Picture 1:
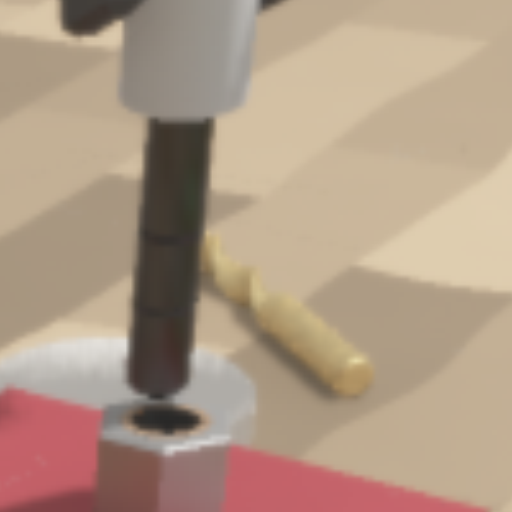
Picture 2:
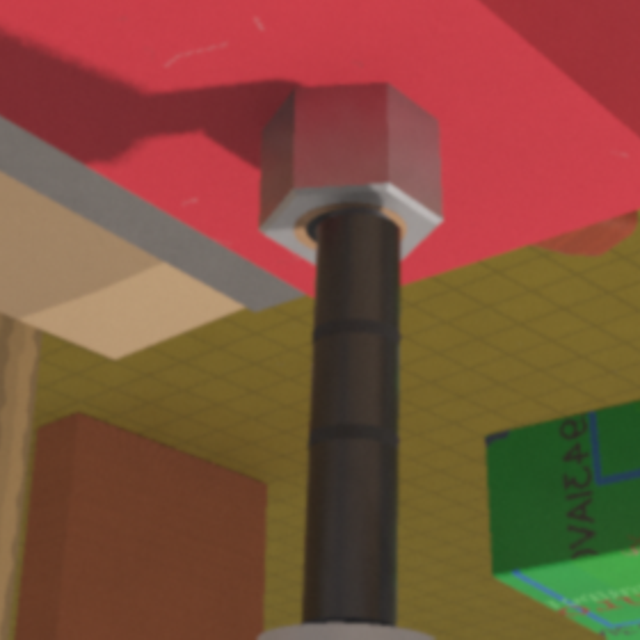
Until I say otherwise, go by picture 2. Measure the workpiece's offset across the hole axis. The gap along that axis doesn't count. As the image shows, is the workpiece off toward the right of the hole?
Yes
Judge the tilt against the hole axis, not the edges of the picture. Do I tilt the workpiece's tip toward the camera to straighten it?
No.
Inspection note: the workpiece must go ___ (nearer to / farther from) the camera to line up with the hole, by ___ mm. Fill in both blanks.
Farther from, 5 mm
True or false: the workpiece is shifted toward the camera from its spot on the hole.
True
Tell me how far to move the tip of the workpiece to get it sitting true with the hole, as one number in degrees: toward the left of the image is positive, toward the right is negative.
1.7°
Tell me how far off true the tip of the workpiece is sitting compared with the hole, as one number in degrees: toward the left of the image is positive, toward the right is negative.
-1.7°
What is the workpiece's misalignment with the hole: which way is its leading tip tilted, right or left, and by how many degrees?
Right, 1.7 degrees
